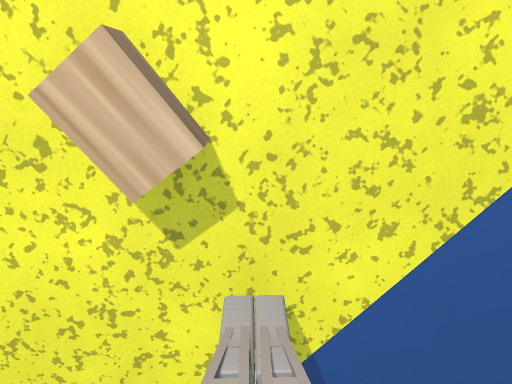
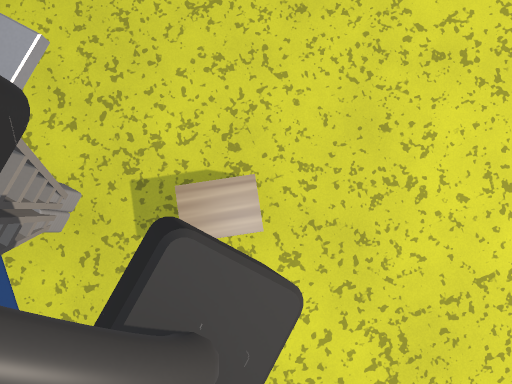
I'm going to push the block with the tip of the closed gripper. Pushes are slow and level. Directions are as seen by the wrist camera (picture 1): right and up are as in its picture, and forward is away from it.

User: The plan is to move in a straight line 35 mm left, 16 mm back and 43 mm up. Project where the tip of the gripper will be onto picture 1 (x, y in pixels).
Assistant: (127, 175)

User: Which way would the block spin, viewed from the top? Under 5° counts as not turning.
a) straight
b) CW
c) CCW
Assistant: b
